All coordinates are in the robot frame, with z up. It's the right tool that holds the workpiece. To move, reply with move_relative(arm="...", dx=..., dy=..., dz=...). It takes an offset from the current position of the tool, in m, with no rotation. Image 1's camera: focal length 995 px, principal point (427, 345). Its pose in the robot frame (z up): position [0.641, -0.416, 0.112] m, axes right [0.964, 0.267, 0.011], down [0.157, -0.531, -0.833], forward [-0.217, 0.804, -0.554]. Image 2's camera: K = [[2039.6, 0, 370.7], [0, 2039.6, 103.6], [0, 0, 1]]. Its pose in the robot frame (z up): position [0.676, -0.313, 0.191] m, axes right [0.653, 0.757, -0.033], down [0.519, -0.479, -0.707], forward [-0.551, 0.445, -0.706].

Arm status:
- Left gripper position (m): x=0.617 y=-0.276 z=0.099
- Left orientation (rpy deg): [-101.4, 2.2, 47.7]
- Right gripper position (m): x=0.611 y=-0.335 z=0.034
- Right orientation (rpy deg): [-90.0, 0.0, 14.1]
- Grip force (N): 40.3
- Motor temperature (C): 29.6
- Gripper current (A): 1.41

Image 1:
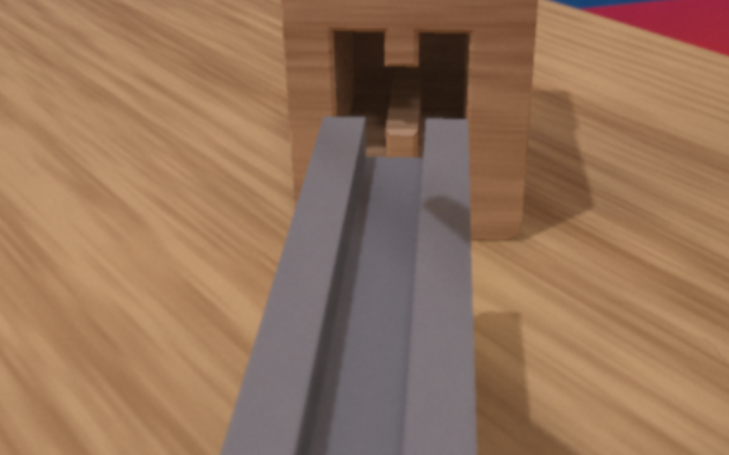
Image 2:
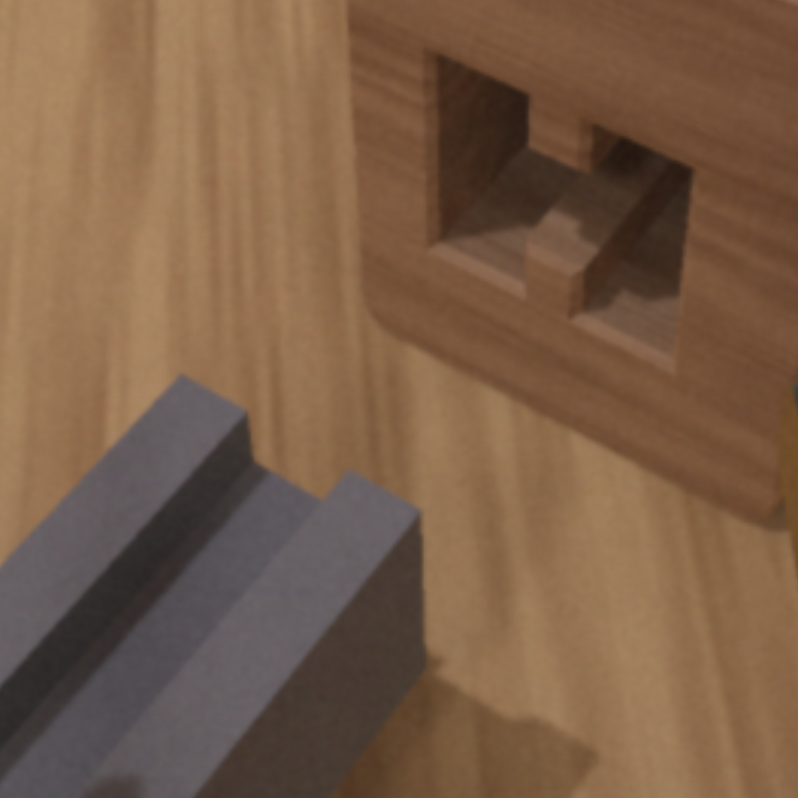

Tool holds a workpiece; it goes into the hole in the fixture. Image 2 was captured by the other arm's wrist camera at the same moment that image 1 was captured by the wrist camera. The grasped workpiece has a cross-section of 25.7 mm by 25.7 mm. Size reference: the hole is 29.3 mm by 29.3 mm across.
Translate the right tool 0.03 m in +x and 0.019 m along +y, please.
move_relative(arm="right", dx=0.030, dy=0.019, dz=0.000)
